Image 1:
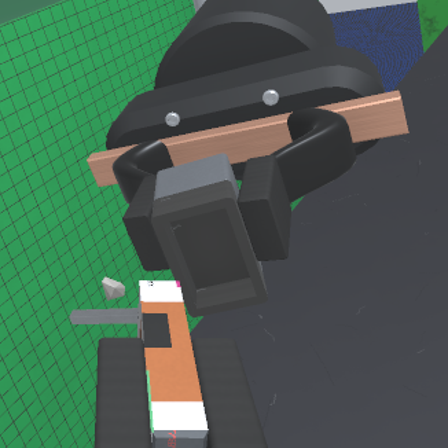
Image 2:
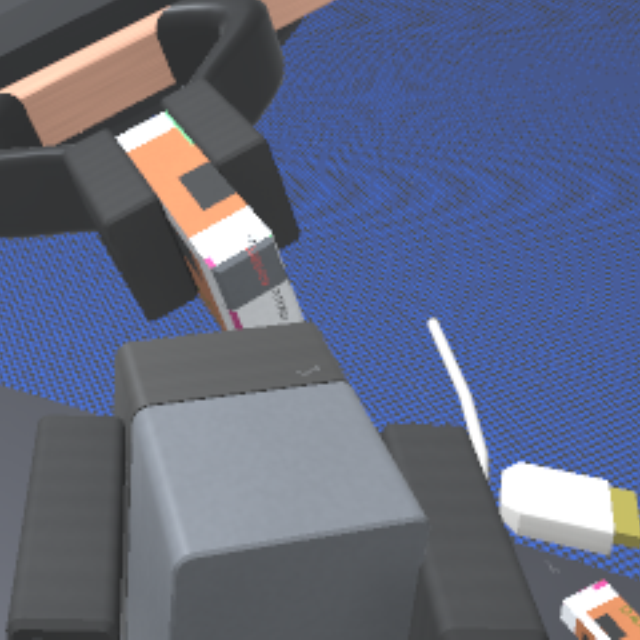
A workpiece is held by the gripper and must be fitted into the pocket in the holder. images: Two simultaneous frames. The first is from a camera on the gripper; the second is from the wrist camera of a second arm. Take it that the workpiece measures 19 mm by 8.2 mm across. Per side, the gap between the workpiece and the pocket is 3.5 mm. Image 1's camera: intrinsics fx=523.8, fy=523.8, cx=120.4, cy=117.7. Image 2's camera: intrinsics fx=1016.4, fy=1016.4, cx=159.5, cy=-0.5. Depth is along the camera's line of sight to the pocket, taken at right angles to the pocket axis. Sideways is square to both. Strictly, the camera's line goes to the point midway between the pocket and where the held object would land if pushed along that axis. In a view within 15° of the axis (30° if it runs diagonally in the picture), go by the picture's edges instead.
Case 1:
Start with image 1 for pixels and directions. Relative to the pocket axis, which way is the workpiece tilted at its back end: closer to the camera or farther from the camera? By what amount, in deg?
closer, 2 deg

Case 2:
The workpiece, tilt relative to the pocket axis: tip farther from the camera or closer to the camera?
farther

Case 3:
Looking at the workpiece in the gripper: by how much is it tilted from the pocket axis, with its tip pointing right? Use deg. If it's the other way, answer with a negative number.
-8

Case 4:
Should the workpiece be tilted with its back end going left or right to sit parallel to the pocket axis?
left

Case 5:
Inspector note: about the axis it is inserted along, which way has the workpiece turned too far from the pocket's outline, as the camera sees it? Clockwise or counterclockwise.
clockwise

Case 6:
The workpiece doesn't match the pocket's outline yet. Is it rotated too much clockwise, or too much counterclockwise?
It's rotated too much clockwise.
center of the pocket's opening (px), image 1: (210, 260)
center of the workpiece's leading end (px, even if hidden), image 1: (157, 316)
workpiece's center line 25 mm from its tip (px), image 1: (168, 418)
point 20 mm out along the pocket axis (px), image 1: (214, 320)
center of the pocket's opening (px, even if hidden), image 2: (211, 459)
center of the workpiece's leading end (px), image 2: (267, 312)
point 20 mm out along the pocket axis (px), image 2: (167, 333)
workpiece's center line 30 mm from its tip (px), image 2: (174, 191)
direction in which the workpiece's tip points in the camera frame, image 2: [0.35, 0.32, -0.88]
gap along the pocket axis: 18.4 mm
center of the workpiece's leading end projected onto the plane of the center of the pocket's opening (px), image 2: (323, 423)
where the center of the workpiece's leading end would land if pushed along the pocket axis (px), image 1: (161, 262)
